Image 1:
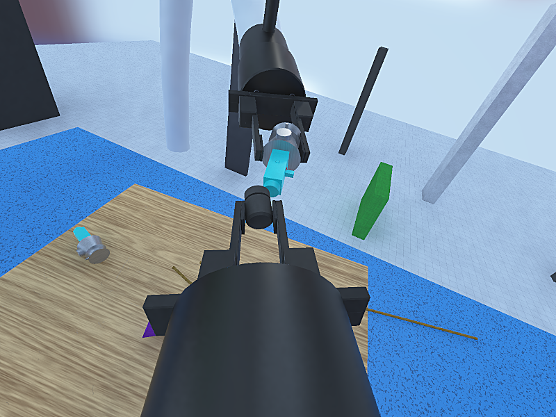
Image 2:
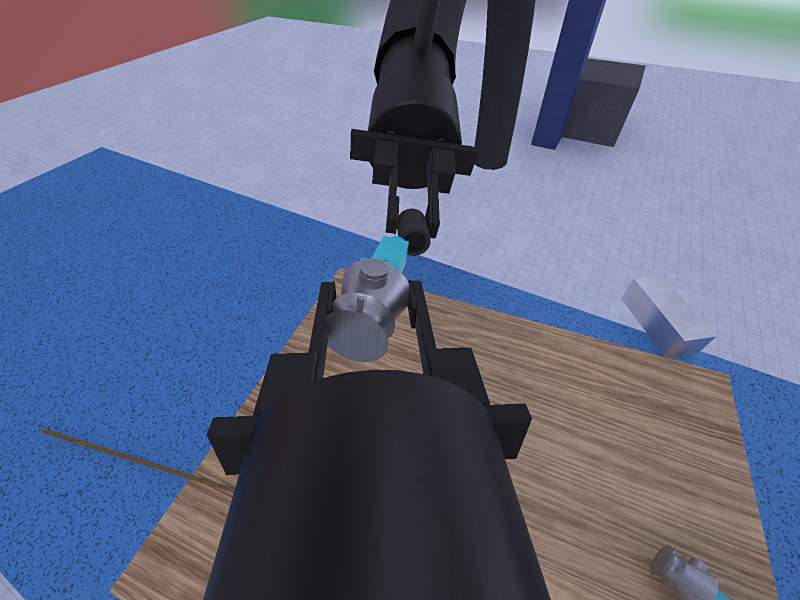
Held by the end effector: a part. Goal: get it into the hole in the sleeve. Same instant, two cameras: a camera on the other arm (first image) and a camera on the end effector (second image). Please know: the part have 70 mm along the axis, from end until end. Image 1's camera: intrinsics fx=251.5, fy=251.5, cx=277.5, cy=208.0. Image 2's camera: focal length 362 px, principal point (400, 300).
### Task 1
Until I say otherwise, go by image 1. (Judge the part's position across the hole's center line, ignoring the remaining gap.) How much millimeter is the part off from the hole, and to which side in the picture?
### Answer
10 mm to the right
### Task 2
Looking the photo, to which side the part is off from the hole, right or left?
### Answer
Right
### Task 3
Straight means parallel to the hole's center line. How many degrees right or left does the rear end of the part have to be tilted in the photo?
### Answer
17.4° left.
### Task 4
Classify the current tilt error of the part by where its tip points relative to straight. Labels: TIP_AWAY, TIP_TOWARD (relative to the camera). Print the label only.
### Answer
TIP_TOWARD
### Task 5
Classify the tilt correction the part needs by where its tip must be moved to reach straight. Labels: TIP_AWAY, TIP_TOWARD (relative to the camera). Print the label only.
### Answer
TIP_AWAY
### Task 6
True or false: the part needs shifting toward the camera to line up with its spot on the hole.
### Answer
True
